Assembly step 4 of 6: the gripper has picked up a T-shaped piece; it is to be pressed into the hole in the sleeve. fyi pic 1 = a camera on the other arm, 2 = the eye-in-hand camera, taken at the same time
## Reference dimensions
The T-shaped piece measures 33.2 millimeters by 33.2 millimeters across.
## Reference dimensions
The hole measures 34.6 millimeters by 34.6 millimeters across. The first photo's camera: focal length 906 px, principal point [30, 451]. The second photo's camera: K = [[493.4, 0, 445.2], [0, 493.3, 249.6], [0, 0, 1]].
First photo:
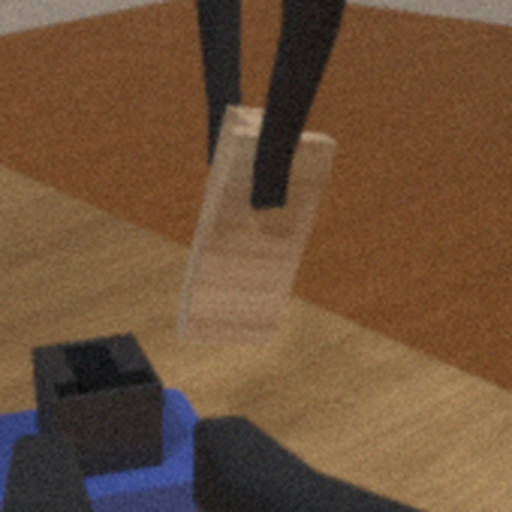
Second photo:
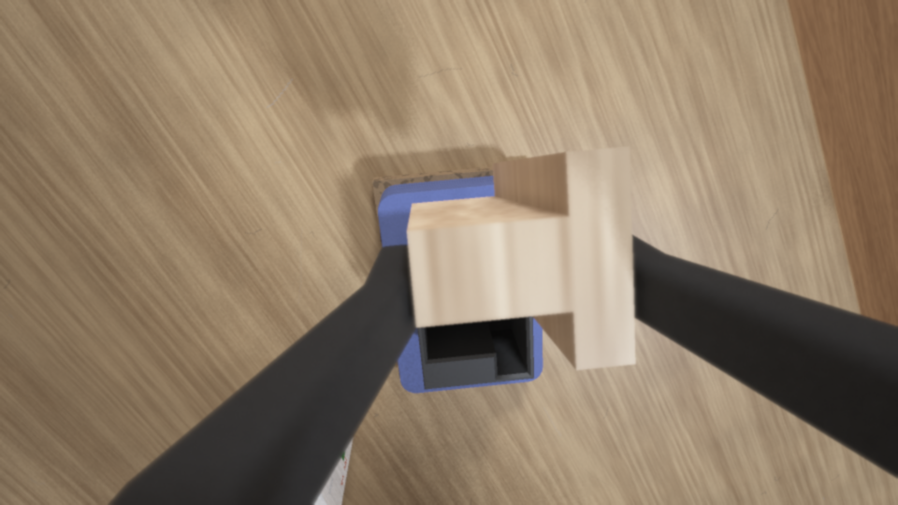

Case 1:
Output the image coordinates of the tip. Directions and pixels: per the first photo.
[211, 323]

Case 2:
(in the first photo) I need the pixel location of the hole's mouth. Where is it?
[94, 364]

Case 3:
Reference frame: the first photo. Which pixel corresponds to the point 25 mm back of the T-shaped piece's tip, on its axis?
[229, 257]

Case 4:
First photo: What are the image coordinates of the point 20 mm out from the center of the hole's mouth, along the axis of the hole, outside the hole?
[93, 314]

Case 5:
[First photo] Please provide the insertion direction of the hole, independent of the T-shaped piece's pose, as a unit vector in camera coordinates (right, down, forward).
[0.06, 0.81, 0.58]

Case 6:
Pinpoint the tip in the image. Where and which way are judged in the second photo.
[471, 223]

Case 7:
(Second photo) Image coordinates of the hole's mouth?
[476, 336]

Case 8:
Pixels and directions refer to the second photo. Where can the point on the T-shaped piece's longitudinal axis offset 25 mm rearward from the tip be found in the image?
[482, 233]

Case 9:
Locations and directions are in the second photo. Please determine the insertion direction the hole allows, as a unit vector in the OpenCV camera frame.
[-0.05, -0.35, 0.94]

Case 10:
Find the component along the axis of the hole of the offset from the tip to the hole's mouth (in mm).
9.8

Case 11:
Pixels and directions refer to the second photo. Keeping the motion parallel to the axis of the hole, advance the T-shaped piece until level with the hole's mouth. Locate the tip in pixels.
[468, 214]

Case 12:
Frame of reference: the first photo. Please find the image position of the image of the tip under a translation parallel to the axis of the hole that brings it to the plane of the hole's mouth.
[209, 346]

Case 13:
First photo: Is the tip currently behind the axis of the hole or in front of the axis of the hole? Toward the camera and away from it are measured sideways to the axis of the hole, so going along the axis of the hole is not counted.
behind

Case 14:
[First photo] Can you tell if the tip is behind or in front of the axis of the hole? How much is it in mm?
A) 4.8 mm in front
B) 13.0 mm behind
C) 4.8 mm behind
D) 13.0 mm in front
B

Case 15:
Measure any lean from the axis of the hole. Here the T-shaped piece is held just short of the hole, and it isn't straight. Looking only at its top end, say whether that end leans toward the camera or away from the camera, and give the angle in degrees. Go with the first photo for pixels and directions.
Away from the camera, 2°

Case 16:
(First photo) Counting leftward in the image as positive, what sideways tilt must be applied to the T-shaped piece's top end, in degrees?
11°
